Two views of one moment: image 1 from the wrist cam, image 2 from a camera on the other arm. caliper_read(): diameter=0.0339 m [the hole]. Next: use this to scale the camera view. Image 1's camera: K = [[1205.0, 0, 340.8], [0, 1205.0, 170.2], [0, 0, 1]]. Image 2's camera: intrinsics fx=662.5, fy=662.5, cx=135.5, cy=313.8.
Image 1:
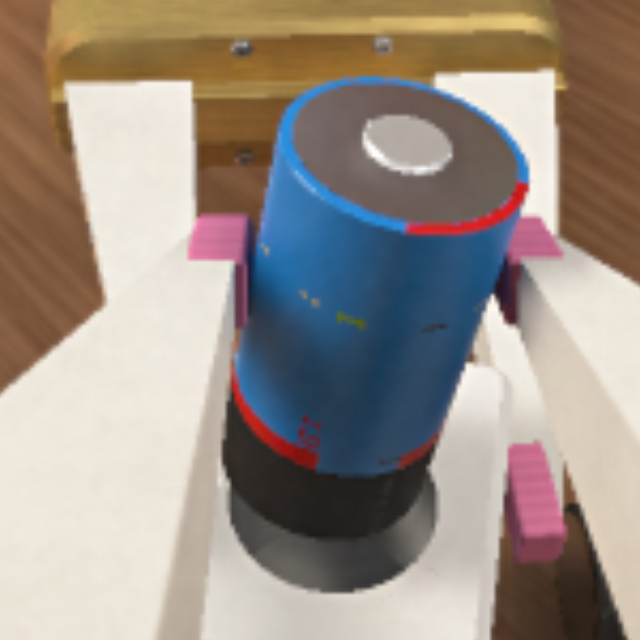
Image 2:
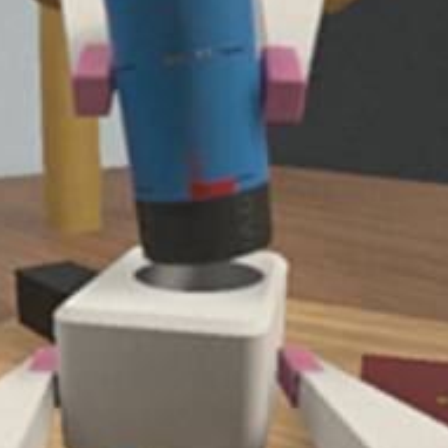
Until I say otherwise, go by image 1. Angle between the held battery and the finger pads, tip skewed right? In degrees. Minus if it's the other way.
-10

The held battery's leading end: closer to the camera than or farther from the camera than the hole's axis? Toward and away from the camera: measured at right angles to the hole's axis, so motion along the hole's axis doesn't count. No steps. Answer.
farther

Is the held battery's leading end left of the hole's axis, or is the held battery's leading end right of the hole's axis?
left

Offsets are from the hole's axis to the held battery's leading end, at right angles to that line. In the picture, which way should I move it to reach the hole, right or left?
right

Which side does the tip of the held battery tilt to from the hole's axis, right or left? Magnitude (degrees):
7° left

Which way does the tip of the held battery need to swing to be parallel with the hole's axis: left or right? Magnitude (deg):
7° right

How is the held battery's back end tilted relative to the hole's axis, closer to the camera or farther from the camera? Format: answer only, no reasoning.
farther

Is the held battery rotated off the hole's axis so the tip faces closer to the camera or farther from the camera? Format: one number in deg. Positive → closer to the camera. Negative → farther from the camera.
3
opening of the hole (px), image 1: (333, 497)
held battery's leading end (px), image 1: (322, 453)
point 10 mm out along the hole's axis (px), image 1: (336, 459)
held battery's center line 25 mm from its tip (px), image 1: (352, 343)
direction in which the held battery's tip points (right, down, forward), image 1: [-0.18, 0.78, 0.60]
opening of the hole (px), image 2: (198, 274)
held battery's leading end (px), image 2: (207, 246)
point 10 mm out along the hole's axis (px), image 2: (198, 236)
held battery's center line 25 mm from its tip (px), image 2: (195, 145)
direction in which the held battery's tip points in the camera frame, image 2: [0.15, 0.93, 0.34]
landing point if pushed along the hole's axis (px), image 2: (206, 277)
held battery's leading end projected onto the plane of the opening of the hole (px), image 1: (320, 483)
